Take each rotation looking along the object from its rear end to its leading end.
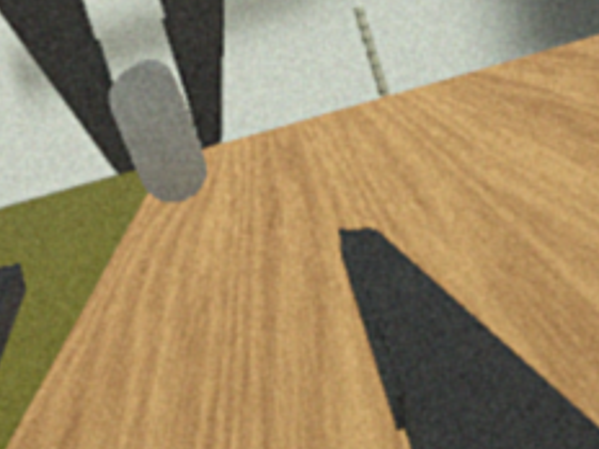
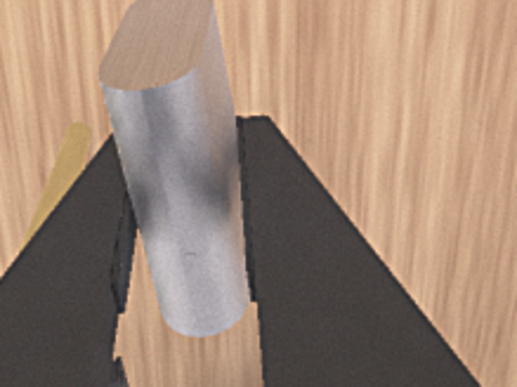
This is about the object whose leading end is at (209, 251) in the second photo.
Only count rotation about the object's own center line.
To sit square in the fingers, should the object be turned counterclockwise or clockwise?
Counterclockwise
